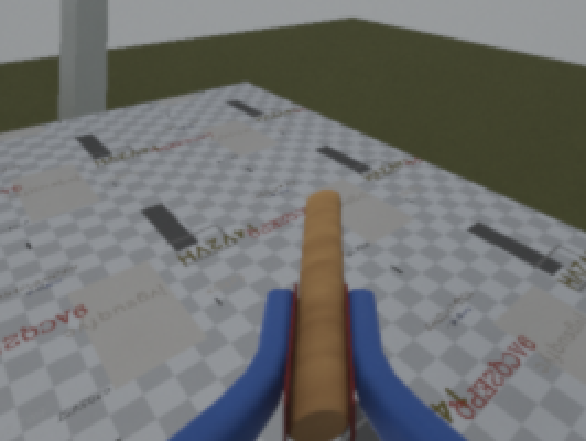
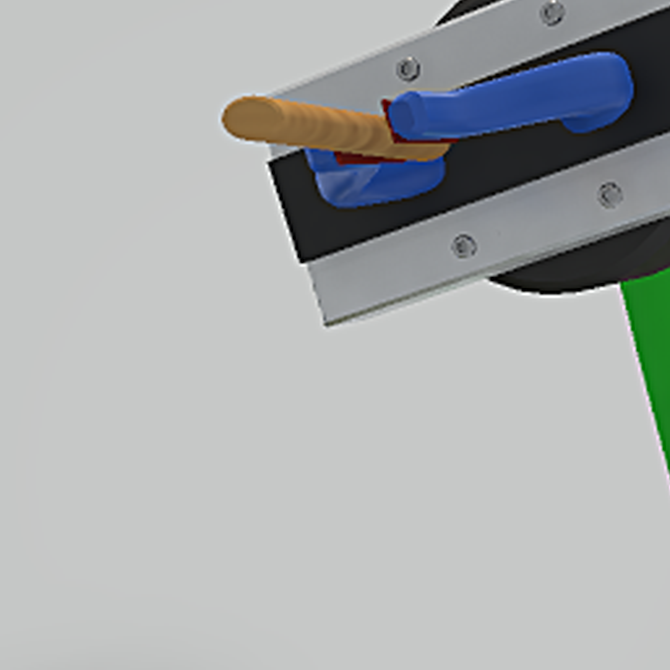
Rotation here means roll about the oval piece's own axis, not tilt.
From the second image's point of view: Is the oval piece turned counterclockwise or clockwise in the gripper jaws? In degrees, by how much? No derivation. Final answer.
Clockwise, 19°
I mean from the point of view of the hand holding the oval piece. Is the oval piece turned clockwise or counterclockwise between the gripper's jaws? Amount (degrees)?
Counterclockwise, 19°
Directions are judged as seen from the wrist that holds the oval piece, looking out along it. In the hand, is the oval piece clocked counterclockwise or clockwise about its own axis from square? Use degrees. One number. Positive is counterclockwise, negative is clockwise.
19
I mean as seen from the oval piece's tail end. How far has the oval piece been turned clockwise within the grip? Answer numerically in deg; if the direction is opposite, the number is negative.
-19
